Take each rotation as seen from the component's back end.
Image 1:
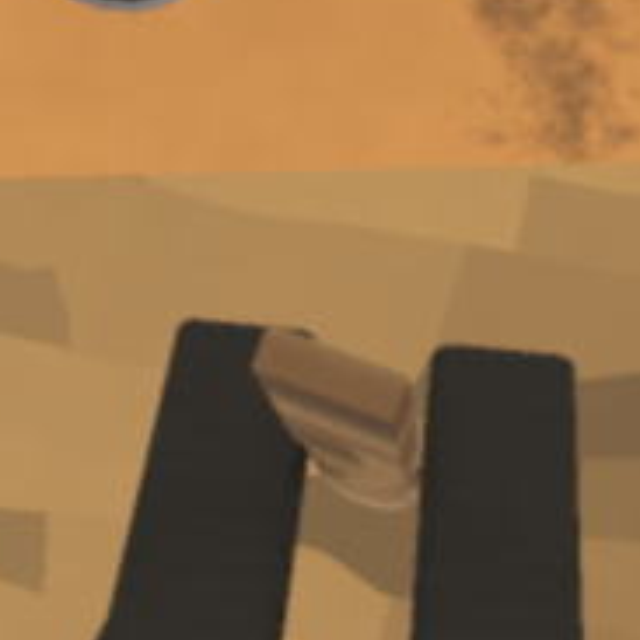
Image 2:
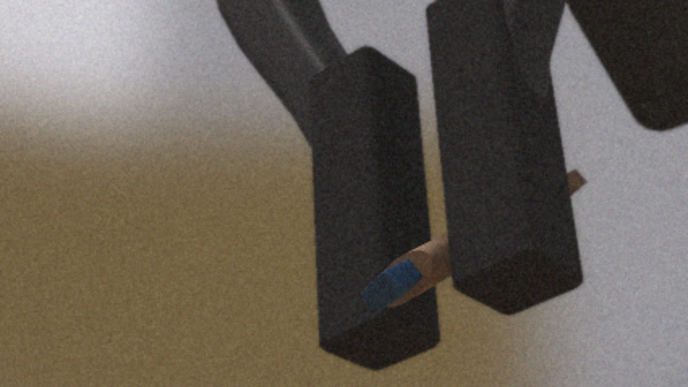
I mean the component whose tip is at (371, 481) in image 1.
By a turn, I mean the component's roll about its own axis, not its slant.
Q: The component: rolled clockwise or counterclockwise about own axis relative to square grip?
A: clockwise
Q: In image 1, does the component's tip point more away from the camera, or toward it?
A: away
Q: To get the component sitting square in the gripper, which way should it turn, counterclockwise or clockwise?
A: counterclockwise
